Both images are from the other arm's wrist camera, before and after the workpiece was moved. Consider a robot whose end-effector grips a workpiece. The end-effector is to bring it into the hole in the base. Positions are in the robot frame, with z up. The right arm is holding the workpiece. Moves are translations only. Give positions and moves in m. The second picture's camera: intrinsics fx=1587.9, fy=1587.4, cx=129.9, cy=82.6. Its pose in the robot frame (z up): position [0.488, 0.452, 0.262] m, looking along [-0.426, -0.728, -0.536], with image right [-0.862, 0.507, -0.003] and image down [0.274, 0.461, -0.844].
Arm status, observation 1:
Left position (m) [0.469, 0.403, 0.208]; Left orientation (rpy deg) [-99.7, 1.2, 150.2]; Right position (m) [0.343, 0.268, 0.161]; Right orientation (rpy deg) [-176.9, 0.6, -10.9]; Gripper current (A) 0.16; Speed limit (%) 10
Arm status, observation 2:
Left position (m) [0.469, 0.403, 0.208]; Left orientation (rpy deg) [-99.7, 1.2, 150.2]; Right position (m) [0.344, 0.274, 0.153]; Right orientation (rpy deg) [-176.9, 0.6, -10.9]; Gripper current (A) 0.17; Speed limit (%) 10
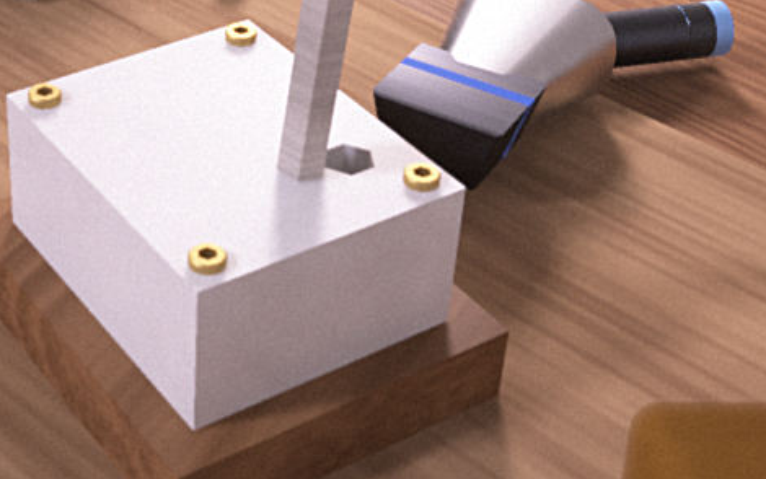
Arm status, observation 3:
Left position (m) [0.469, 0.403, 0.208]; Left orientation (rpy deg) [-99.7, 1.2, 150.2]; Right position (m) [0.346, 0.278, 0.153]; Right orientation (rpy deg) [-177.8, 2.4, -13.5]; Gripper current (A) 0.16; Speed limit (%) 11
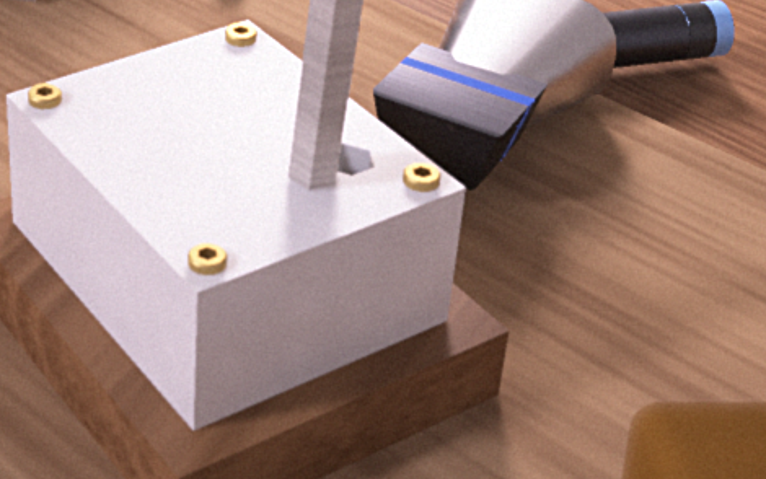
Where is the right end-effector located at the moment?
[0.346, 0.278, 0.153]
